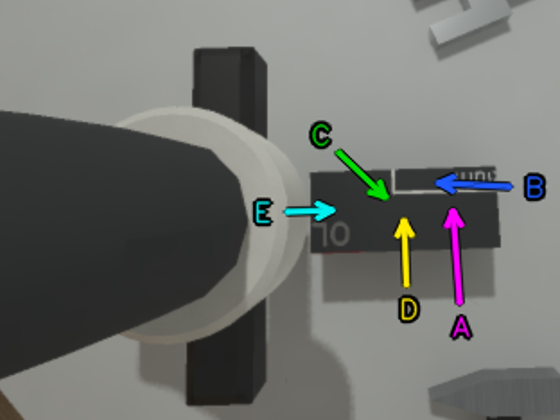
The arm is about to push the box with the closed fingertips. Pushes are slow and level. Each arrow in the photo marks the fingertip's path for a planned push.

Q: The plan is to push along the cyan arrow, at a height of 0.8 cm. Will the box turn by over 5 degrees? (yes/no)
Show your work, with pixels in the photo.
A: The push goes from [287, 211] to [331, 210].
In the photo, it goes mostly right.
The center of mass is at [402, 209].
The push's line passes through the center of mass.
Pushing right, through the center of mass, slides it with almost no turn.
Answer: no
